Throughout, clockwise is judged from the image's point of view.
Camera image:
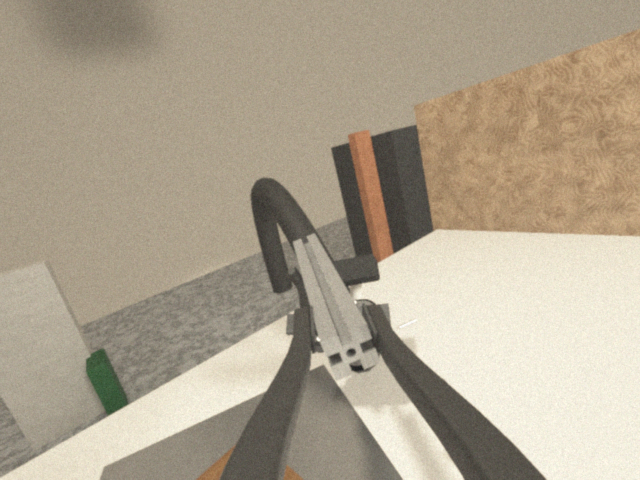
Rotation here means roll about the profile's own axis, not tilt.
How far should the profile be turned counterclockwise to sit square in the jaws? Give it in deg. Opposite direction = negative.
-19
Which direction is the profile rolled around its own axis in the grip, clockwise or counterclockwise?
counterclockwise
